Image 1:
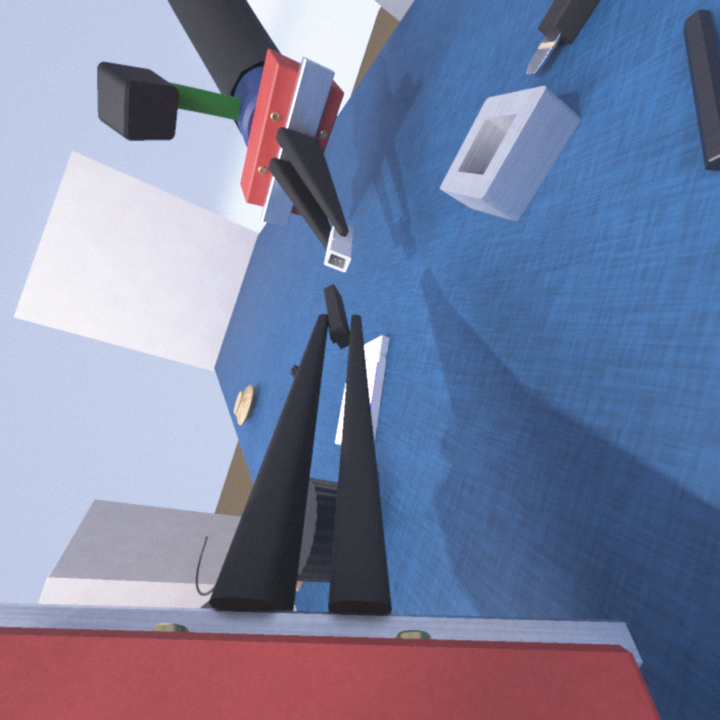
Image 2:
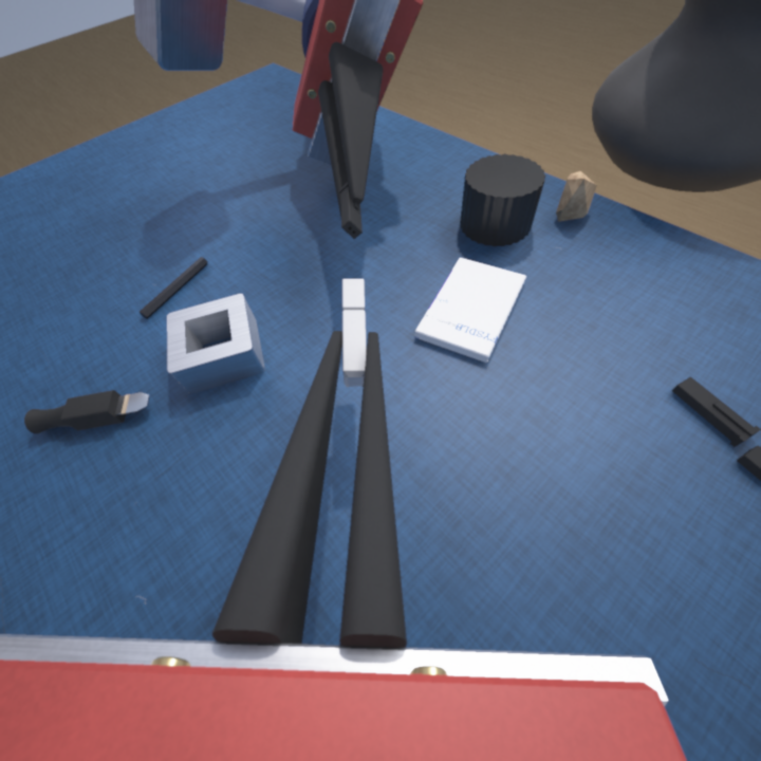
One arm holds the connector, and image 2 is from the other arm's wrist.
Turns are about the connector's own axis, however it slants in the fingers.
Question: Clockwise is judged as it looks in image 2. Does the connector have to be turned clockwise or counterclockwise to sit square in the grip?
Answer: counterclockwise
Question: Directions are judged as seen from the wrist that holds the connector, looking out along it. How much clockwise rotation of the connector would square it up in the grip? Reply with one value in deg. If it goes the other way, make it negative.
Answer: 25
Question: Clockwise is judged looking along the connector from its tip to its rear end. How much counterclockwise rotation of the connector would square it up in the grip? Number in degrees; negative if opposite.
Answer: 25
